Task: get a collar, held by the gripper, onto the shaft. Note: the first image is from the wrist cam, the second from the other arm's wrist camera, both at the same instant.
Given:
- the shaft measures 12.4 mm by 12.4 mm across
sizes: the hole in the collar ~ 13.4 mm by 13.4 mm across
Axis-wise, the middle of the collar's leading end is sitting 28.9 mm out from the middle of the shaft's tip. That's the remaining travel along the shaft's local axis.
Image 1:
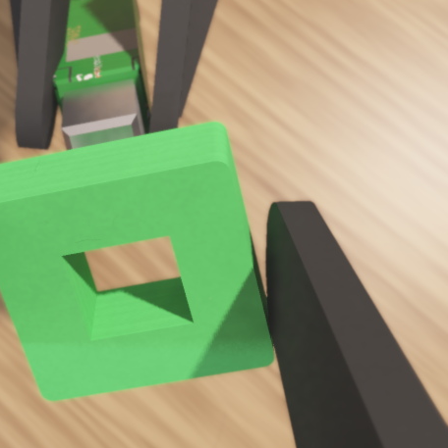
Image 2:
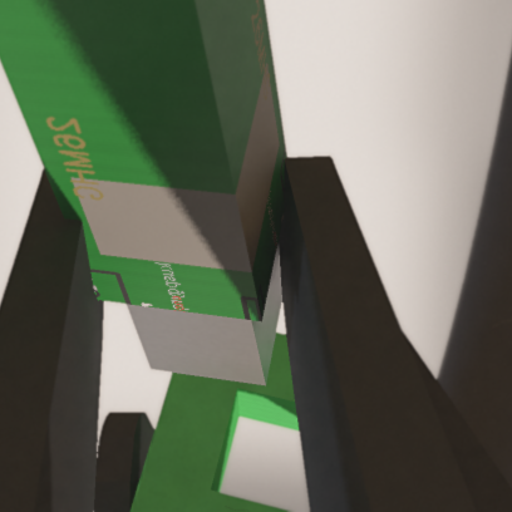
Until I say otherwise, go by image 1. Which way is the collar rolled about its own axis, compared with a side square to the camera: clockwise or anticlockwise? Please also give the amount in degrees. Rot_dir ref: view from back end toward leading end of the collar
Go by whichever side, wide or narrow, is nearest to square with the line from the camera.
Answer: Anticlockwise, 18.7 degrees

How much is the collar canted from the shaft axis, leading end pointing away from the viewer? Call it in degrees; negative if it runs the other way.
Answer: -3.3

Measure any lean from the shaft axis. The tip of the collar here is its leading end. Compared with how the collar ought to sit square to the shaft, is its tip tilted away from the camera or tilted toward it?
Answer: Toward it

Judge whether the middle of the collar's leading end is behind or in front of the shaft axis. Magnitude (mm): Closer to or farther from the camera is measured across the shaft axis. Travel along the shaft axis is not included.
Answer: In front, 1.5 mm

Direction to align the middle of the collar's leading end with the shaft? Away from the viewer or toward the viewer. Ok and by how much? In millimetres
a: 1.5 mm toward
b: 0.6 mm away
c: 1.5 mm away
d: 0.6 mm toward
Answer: c

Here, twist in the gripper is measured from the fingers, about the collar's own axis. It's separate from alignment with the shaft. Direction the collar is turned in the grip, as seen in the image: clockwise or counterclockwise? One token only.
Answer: counterclockwise

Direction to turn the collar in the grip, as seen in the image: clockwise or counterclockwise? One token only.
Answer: clockwise

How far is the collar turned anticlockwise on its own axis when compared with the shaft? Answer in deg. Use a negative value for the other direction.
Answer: 3.2

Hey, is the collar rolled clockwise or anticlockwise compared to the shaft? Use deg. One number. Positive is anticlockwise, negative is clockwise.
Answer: 3.2
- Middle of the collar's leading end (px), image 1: [133, 242]
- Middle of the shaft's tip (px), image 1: [106, 157]
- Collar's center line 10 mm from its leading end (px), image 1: [128, 289]
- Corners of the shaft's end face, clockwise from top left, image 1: [69, 136], [131, 124], [142, 179], [82, 190]
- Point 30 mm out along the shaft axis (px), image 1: [108, 258]
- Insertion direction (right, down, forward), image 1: [-0.05, -0.39, 0.92]
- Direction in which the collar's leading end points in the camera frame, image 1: [0.03, -0.45, 0.89]
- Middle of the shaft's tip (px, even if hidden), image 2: [221, 329]
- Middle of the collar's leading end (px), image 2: [276, 450]
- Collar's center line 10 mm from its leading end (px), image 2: [276, 476]
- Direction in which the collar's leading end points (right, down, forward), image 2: [-0.05, -0.60, -0.80]
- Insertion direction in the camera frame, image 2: [-0.14, -0.65, -0.75]
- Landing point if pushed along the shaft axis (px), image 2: [251, 341]
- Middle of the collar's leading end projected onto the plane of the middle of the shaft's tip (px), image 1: [126, 148]

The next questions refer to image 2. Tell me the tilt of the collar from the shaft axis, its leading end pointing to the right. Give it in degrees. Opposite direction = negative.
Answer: 4.2

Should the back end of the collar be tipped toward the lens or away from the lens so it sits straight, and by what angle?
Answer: Toward the lens, 4.5°

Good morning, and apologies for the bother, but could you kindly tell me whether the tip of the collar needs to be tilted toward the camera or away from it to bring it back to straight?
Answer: Away
